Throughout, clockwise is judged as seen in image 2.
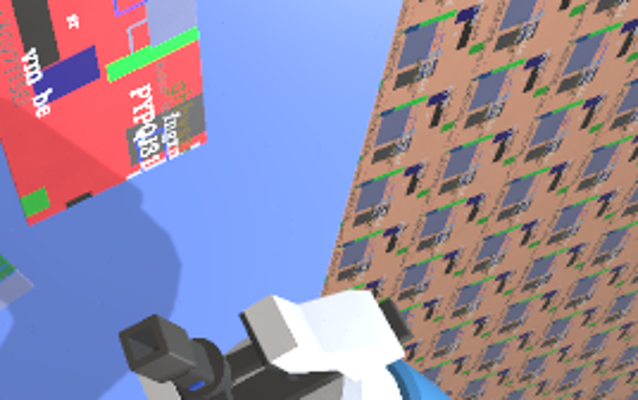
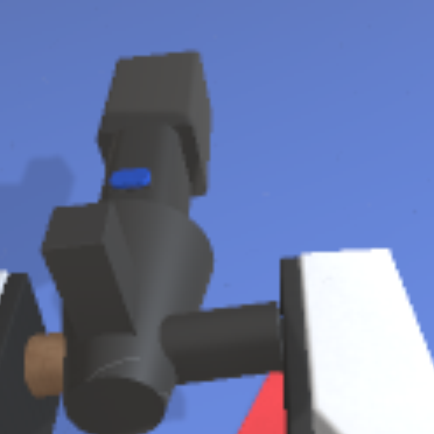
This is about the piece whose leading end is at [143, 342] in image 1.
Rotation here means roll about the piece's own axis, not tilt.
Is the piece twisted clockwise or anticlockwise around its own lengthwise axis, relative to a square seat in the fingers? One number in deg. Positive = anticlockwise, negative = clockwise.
5

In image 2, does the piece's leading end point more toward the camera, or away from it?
away

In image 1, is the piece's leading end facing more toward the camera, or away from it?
toward
